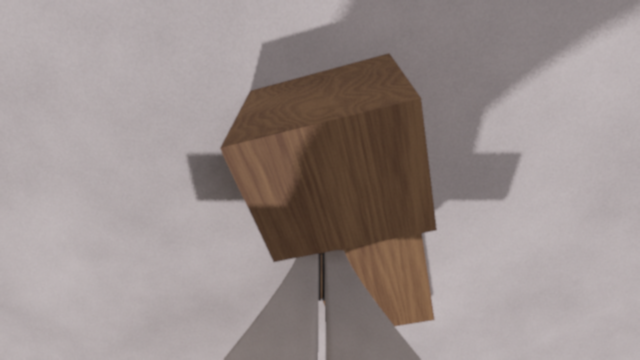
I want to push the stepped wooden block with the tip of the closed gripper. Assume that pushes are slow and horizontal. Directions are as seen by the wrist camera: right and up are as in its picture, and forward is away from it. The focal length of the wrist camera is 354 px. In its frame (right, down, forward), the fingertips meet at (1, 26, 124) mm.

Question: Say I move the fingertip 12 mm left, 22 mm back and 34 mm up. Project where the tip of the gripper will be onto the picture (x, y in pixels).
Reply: (281, 152)

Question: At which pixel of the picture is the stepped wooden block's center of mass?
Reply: (349, 201)

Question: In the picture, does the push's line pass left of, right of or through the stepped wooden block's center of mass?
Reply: Left of it

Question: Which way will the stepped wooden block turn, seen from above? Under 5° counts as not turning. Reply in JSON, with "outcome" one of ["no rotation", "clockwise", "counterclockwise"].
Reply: {"outcome": "clockwise"}

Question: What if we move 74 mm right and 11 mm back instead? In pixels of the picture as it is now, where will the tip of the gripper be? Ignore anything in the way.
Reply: (554, 262)
